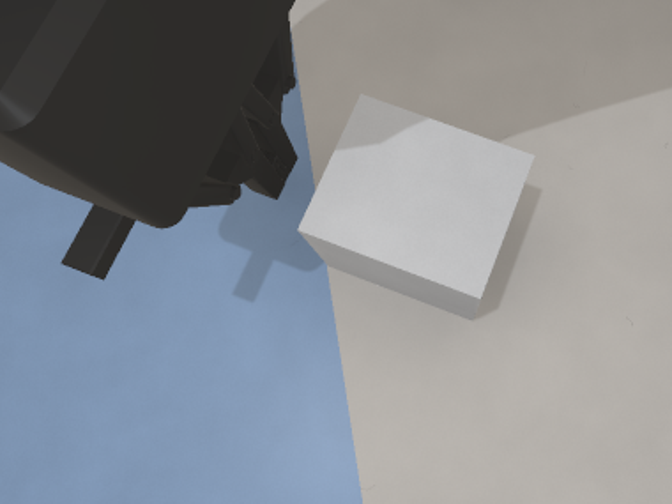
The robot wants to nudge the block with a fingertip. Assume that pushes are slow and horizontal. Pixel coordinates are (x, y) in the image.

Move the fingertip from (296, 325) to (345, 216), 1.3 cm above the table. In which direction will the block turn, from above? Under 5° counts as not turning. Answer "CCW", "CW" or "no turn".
CW
